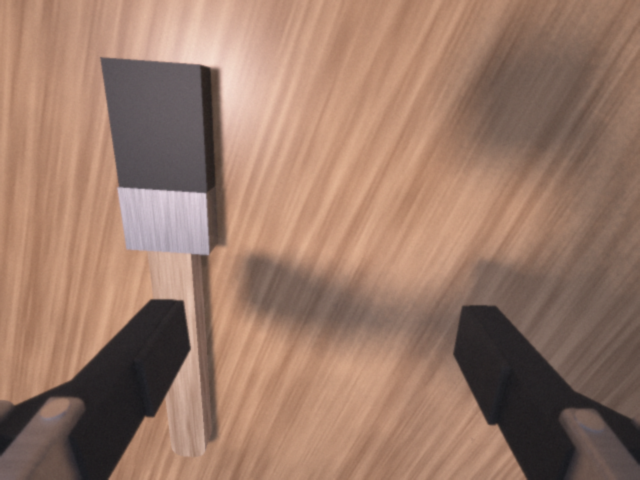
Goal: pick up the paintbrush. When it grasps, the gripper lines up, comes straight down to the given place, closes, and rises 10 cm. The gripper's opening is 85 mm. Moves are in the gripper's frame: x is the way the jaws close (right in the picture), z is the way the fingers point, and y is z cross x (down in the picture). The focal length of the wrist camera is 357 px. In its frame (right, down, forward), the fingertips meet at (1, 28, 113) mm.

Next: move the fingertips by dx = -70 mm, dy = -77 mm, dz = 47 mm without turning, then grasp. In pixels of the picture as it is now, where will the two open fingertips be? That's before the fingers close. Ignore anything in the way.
(14, 66) and (249, 69)

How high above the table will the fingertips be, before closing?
5 mm

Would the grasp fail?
No.

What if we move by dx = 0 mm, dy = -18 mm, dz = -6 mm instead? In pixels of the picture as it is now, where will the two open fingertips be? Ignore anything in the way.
(172, 283) and (474, 289)

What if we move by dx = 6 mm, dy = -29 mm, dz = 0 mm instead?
(194, 239) and (492, 244)

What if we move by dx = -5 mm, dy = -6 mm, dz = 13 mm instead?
(184, 287) and (432, 292)
